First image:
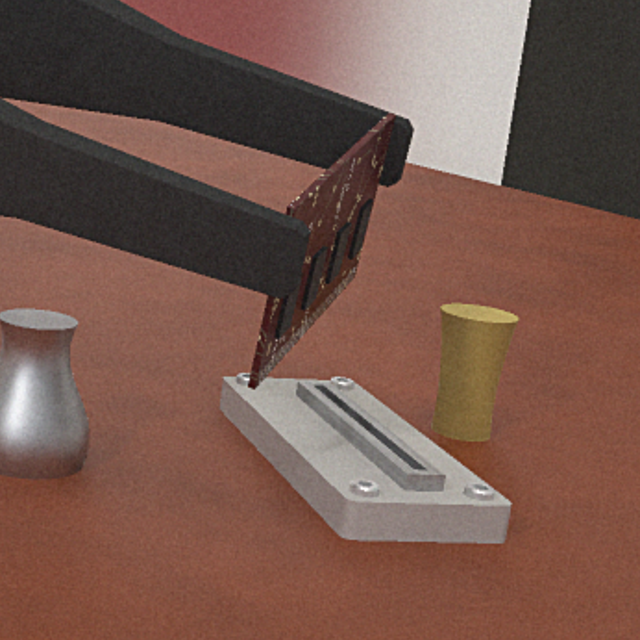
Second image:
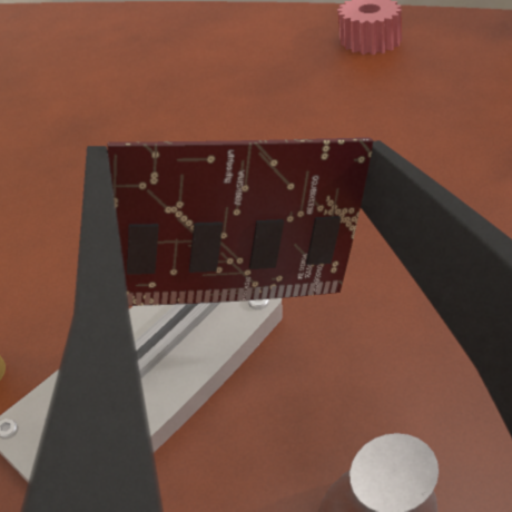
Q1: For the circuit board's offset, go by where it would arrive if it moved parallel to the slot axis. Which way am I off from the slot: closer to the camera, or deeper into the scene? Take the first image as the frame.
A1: Closer to the camera.
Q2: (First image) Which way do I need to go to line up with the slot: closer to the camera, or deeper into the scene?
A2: Deeper into the scene.
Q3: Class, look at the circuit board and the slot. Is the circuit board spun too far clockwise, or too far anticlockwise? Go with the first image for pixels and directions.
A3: clockwise
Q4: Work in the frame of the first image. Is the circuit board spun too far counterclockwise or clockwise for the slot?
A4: Clockwise
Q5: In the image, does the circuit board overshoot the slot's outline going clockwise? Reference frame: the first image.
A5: Yes.
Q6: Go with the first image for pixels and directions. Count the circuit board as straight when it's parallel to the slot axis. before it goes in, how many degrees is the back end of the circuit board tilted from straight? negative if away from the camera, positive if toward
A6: +17°
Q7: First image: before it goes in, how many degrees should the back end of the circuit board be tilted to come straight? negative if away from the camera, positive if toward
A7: -17°
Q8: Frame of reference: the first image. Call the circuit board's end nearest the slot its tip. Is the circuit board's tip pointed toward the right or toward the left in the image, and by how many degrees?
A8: Toward the left, 5°
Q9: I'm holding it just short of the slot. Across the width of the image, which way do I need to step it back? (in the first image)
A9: To the right.
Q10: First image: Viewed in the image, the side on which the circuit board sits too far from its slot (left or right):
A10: Left
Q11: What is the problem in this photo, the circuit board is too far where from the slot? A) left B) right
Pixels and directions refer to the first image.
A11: A
